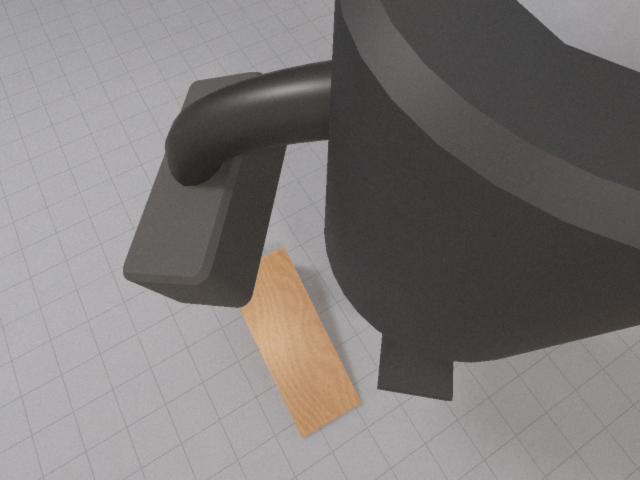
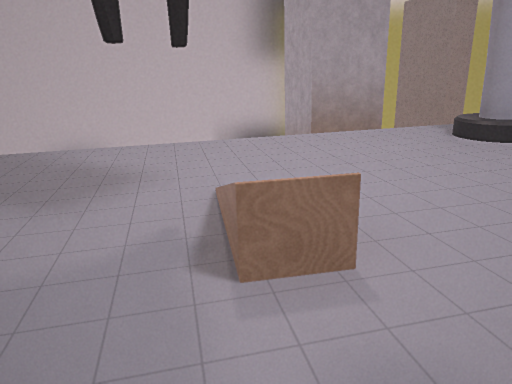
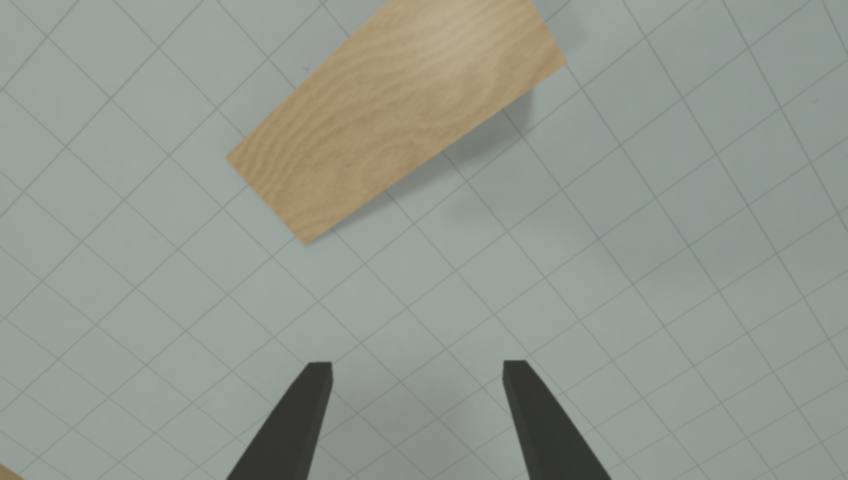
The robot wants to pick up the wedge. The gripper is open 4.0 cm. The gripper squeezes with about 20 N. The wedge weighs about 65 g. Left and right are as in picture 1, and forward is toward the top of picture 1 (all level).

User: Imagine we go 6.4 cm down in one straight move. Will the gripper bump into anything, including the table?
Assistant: No.
